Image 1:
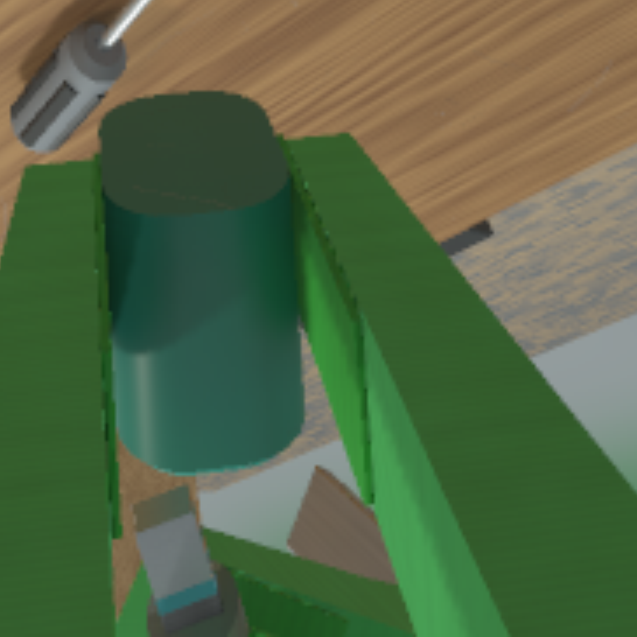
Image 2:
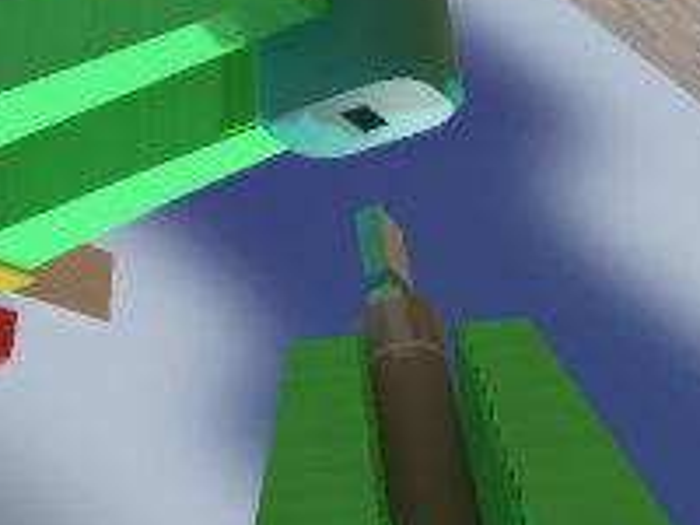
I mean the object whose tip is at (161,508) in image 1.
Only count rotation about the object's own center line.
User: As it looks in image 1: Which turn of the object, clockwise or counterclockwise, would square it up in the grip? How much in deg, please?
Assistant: 28 deg counterclockwise
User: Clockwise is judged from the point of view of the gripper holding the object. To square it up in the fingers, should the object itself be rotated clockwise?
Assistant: Yes
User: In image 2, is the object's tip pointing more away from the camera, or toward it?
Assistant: Away
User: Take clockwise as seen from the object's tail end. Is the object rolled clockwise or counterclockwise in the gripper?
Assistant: Counterclockwise
